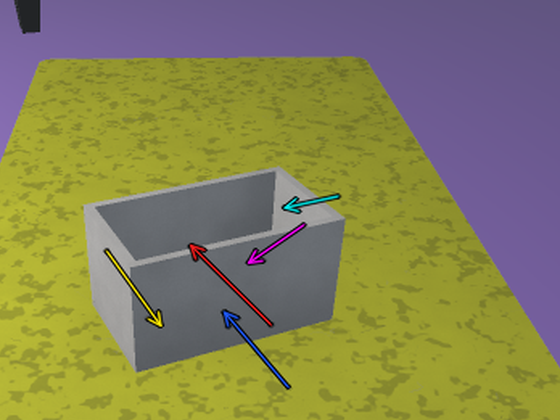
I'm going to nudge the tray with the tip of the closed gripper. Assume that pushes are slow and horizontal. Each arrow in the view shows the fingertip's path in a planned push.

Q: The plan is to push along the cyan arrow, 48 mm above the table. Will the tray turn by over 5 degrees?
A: No.
